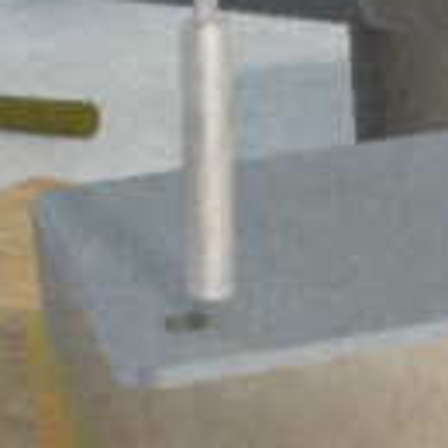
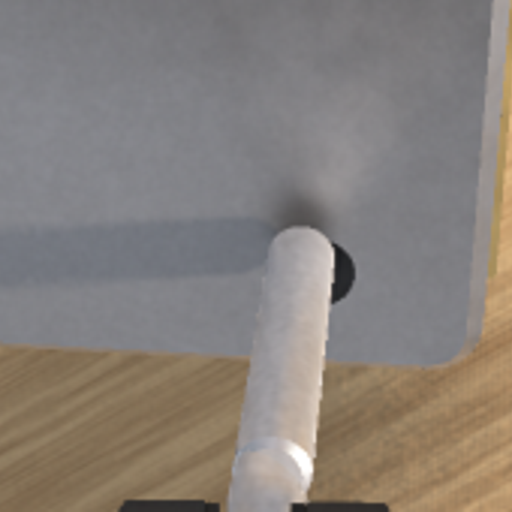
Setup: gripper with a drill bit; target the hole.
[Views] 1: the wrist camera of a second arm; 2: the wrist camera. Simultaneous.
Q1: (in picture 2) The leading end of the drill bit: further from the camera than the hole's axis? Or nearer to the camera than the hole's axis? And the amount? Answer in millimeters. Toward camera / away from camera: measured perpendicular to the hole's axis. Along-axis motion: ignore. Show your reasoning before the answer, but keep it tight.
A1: Picture 2: leading end at (301, 254), hole at (315, 273)
Picture 1: leading end at (209, 297), hole at (186, 321)
Let g be the gap along the axis, d the offset away from picture 2's camera, and s the offset to the right in picture 2
s ≈ -1.1 mm
In picture 2 it looks -1.2 mm out along the axis: 0.55 g + 0.83 d + 0.01 s = -1.2
In picture 1 it looks 2.1 mm out along the axis: 0.94 g - 0.06 d - 0.34 s = 2.1
Solving: g = 1.7 mm, d = -2.5 mm
Answer: nearer, 2.5 mm

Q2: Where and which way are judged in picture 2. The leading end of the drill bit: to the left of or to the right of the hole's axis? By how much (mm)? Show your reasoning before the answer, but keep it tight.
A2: Leading end at (301, 254), hole at (315, 273)
Gap along the axis ≈ 1.7 mm
Pushed straight in, it lands at (302, 240)
Its miss has a component of 15.2 px to the left
Scale that way ≈ 14.37 px/mm
Offset = 15.2 / 14.37 = 1.1 mm
Answer: left, 1.1 mm

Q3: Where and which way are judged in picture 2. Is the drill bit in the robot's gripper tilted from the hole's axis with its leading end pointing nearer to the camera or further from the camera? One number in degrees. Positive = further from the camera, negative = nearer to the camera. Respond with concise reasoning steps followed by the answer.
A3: If it were straight, the drill bit would be seen about 33° from end-on
It's seen about 28° from end-on
Its tail end leans 33 - 28 = 5° nearer to the camera, so its leading end points further from the camera
Answer: 5

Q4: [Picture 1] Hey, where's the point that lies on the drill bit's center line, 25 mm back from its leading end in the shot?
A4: (205, 32)

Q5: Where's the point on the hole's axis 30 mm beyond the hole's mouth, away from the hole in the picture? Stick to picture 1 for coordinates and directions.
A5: (154, 4)

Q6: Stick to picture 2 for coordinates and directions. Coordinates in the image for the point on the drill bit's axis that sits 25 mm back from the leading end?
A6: (273, 465)

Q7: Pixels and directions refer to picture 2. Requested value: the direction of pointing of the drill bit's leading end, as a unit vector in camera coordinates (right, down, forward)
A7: [0.05, -0.23, 0.97]

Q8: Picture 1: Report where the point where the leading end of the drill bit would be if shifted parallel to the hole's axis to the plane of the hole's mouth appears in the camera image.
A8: (211, 314)

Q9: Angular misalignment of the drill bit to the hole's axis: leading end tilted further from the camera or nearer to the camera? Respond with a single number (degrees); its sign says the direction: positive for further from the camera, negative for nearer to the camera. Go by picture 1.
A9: -3

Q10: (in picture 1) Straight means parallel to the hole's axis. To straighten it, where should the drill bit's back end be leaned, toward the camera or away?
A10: It should be leaned toward the camera.

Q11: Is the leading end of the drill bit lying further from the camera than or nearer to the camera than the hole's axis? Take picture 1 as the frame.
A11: further

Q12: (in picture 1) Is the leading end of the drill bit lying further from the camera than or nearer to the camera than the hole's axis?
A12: further
